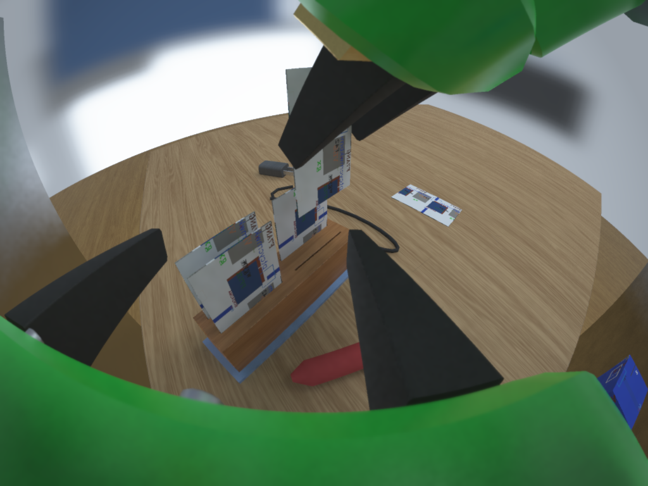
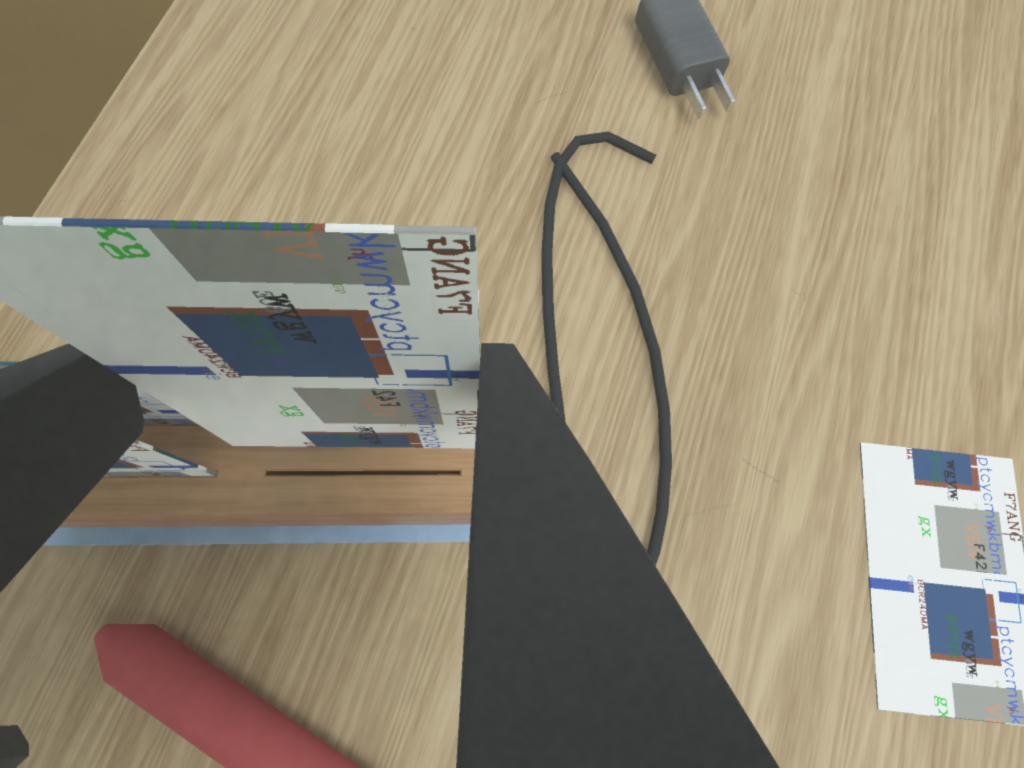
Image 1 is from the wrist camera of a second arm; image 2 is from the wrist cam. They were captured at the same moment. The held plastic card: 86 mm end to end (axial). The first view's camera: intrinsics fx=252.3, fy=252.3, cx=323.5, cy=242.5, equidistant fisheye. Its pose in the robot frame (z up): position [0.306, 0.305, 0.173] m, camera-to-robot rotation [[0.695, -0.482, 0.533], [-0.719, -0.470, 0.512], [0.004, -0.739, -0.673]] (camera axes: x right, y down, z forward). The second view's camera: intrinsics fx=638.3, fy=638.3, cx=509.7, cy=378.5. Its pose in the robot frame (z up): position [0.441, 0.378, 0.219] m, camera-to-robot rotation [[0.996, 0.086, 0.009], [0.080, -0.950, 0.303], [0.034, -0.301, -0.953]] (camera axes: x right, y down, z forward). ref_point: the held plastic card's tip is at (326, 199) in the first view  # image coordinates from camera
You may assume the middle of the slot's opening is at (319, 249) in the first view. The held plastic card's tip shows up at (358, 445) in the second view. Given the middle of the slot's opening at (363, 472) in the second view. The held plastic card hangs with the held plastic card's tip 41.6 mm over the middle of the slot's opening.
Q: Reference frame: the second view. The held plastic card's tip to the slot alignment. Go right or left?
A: Left

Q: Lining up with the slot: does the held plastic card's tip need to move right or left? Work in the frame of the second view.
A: Left

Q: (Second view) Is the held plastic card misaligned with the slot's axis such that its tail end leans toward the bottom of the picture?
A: No

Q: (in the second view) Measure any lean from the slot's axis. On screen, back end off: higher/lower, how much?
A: Higher, 1.9°

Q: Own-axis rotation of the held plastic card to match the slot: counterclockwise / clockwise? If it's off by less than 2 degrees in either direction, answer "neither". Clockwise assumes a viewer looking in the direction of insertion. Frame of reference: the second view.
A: neither

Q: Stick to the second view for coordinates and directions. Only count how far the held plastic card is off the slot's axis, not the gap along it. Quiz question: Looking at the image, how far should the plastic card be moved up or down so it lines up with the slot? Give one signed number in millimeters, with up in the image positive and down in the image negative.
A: +0.7 mm

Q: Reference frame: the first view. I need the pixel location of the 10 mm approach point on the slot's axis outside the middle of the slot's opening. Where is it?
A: (319, 239)

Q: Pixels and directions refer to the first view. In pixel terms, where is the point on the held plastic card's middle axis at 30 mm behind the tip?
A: (325, 158)

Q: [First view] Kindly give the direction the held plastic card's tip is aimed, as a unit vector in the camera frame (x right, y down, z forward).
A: [0.02, 0.75, 0.66]

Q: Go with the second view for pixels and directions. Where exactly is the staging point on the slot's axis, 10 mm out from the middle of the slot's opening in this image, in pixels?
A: (356, 466)

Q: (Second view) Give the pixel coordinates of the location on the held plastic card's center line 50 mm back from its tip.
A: (293, 363)

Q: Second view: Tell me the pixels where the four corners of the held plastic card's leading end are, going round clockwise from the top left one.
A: (240, 442), (476, 444), (476, 448), (239, 446)

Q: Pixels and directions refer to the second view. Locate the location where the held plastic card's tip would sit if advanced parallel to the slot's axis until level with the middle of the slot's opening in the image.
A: (387, 475)

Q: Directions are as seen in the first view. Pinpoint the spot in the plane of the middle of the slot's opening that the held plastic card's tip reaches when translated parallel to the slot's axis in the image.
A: (325, 245)

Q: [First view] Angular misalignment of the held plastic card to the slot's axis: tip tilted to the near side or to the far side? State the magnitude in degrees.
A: Near side, 1.2 degrees
